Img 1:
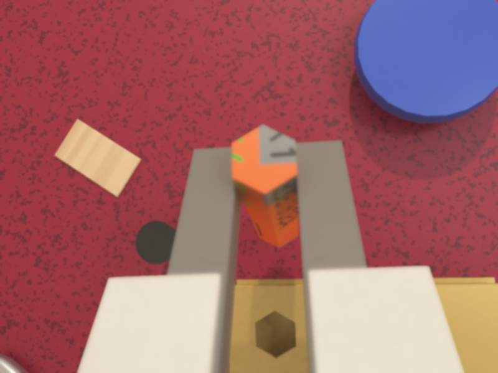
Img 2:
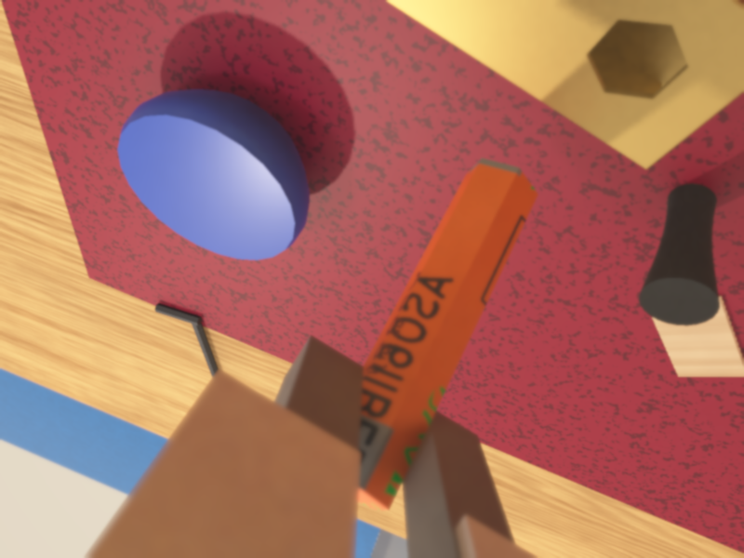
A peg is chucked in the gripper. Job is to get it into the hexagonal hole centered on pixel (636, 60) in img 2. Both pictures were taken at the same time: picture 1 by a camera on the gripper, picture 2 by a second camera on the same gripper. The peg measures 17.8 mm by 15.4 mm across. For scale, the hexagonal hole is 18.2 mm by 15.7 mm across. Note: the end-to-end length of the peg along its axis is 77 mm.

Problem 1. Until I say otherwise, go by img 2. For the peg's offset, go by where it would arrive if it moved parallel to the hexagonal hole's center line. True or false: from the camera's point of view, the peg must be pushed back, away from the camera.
False
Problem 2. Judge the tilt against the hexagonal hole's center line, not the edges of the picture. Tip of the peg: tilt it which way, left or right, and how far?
6° to the left
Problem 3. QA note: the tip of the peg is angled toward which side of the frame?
Right
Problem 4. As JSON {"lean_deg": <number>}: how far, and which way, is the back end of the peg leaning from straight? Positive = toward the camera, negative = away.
{"lean_deg": -10}
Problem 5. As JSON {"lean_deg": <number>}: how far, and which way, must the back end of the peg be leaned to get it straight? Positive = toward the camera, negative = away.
{"lean_deg": 10}
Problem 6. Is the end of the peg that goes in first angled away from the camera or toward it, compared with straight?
toward
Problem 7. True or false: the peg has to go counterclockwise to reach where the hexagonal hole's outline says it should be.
False.
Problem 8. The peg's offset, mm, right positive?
-18.5 mm
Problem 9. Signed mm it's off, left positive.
18.5 mm
